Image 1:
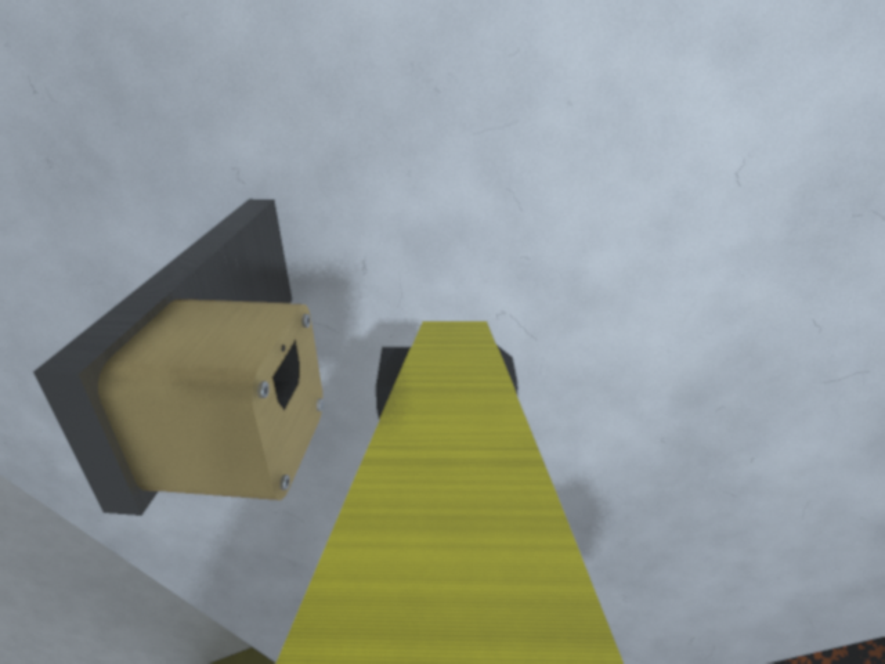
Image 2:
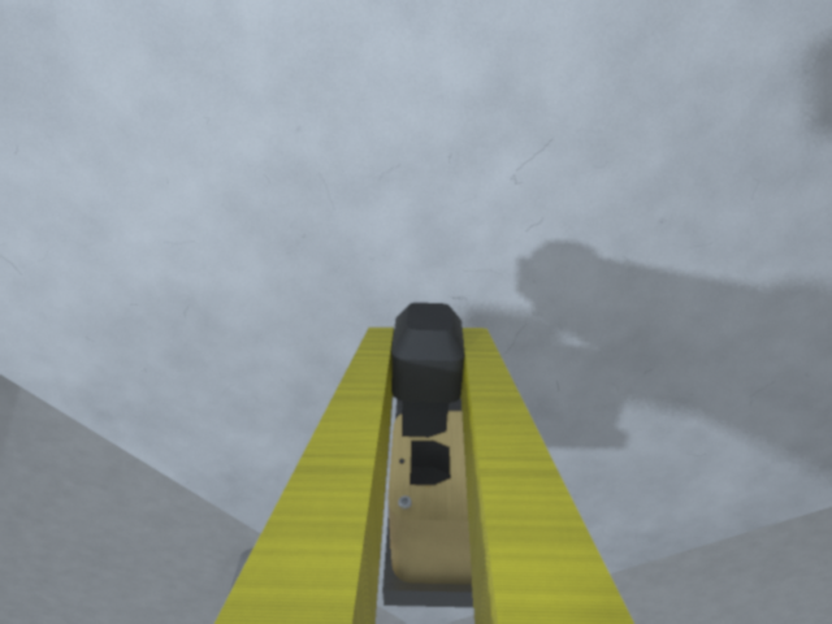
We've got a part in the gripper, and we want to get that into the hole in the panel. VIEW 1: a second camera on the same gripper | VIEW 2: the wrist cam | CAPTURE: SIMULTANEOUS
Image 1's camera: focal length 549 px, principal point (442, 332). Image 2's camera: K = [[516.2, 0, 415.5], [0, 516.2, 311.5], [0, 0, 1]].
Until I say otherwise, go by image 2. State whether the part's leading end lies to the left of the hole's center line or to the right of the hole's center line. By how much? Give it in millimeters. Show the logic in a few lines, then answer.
Tip at (424, 417), hole at (430, 462)
Gap along the axis ≈ 26.2 mm
Pushed straight in, it lands at (424, 472)
Its miss has a component of 6.0 px left
Scale that way ≈ 3.05 px/mm
Offset = 6.0 / 3.05 = 2.0 mm
Answer: left, 2.0 mm

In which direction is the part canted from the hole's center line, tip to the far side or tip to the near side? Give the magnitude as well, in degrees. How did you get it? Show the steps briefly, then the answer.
If it were straight, the part would be seen about 42° from end-on
It's seen about 48° from end-on
Its back end leans 48 - 42 = 6° to the far side, so its tip points to the near side
Answer: near side, 6°

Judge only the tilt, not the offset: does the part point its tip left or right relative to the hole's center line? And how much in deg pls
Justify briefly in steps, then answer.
Tip at (424, 417)
30 mm back along its center line: (428, 331)
If it were straight, that would be at (424, 338)
The difference has a component of 3.8 px right
At about 3.8 px/mm, that's 3.8 / 3.8 = 1.0 mm
Its back end leans asin(1.0 / 30) = 2° that way, so its tip points left
Answer: left, 2°

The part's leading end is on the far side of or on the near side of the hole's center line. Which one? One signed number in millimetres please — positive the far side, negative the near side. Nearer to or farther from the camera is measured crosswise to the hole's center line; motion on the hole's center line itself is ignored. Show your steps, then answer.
Image 2: tip at (424, 417), hole at (430, 462)
Image 1: tip at (379, 385), hole at (288, 377)
Let g be the gap along the axis, d the offset away from image 2's camera, and s the offset to the right in image 2
s ≈ -2.0 mm
In image 2 it looks 12.7 mm out along the axis: 0.61 g + 0.79 d + 0.01 s = 12.7
In image 1 it looks 22.9 mm out along the axis: 0.93 g + 0.28 d + 0.22 s = 22.9
Solving: g = 26.4 mm, d = -4.3 mm
Answer: -4.3

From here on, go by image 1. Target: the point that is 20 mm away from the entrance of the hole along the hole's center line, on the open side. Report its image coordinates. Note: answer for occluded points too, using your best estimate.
(360, 380)

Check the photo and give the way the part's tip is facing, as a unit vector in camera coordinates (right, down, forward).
[-1.00, -0.02, -0.01]

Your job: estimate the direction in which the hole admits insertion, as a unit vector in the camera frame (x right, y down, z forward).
[-0.99, -0.04, 0.09]

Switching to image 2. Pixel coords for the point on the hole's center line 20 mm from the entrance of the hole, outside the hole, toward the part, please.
(430, 420)

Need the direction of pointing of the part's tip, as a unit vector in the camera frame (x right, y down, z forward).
[-0.03, 0.86, 0.50]

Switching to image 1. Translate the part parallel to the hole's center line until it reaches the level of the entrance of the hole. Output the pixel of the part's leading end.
(281, 380)

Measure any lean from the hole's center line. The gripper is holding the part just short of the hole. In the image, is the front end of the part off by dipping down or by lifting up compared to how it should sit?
down

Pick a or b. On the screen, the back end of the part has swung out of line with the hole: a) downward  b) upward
b

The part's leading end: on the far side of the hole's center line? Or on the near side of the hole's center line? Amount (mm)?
near side, 4.4 mm

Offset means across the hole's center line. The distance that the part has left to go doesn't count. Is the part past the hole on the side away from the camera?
No
